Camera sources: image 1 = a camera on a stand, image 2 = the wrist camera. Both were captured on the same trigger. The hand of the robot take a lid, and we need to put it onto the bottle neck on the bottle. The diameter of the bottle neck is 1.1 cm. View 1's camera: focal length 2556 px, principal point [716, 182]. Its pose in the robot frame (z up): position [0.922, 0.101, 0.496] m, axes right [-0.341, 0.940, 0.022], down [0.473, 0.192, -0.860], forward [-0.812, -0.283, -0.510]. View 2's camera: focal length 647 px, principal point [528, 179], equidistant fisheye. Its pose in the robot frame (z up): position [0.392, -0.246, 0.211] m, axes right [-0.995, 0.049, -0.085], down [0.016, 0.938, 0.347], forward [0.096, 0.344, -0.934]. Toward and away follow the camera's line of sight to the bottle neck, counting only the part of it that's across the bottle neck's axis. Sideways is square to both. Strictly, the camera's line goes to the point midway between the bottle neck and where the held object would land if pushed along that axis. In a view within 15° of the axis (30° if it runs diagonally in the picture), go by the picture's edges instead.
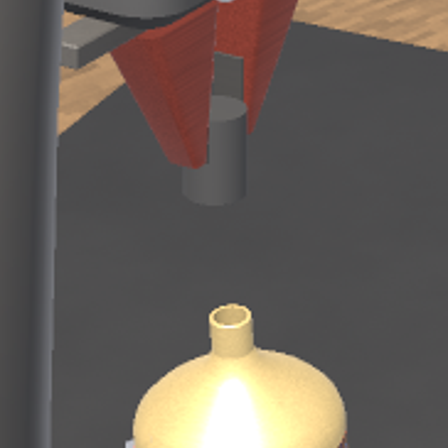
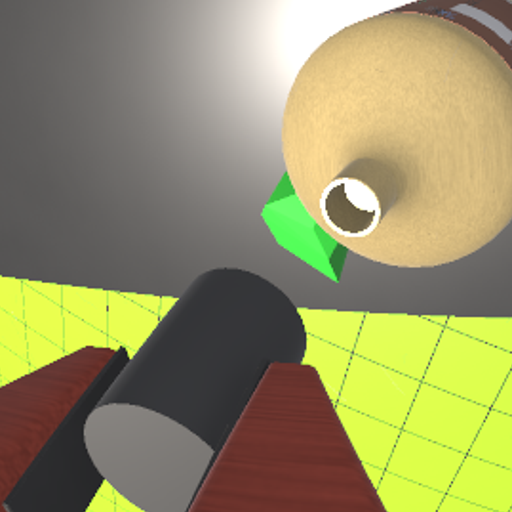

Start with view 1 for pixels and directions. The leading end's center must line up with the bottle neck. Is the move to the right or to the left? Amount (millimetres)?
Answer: 0.9 mm right
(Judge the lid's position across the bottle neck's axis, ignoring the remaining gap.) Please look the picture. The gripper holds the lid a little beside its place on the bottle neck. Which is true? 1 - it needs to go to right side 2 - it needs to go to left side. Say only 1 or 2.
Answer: 1
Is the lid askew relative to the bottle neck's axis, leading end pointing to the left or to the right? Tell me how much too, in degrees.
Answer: 4° left
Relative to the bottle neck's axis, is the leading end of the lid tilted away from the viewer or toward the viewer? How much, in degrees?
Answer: 4° toward
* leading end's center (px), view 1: [215, 192]
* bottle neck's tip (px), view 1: [230, 315]
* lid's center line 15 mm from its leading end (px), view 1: [215, 140]
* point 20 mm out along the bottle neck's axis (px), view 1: [224, 252]
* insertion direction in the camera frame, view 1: [-0.02, 0.86, 0.51]
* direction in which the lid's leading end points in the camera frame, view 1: [-0.08, 0.90, 0.43]
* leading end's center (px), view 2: [243, 326]
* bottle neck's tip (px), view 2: [349, 208]
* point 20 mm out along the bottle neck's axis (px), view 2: [303, 263]
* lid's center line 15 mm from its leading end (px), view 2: [194, 408]
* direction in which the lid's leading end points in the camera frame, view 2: [-0.02, -0.37, 0.93]
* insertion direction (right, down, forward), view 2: [0.08, -0.35, 0.93]
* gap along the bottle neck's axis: 38.2 mm
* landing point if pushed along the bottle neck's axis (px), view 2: [347, 203]
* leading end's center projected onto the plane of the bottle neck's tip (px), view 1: [226, 315]
